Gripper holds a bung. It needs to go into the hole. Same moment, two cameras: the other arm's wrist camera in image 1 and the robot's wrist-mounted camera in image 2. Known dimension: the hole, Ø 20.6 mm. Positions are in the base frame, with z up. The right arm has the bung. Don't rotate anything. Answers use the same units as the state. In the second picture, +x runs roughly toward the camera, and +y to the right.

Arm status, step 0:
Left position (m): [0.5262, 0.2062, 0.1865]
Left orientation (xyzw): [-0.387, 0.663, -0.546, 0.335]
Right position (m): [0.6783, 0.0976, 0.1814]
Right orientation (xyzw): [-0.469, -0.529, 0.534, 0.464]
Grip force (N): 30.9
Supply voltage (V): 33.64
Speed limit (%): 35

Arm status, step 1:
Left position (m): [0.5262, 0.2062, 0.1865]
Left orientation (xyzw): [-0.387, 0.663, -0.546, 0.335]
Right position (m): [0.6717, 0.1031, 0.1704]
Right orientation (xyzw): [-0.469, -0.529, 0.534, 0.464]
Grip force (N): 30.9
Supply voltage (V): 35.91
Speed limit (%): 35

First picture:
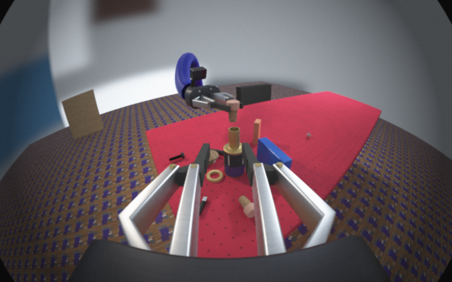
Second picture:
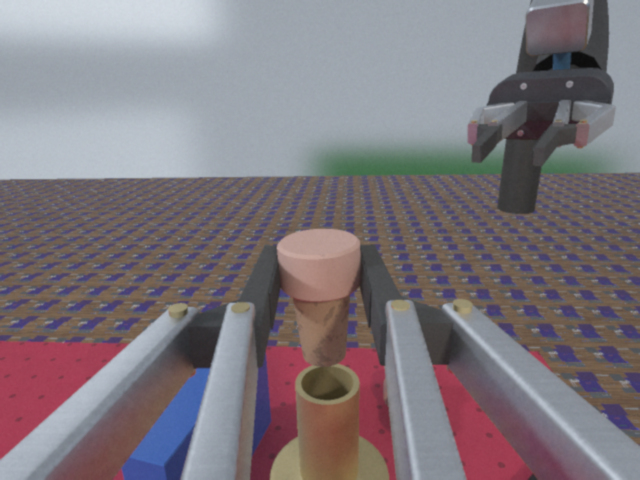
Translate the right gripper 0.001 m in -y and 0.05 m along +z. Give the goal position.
[0.6717, 0.1021, 0.2204]
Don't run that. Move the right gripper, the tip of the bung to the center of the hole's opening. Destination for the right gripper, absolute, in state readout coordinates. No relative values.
[0.6661, 0.1032, 0.1534]
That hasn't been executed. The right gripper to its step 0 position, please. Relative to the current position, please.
[0.0066, -0.0055, 0.0110]
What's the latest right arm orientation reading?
[-0.469, -0.529, 0.534, 0.464]
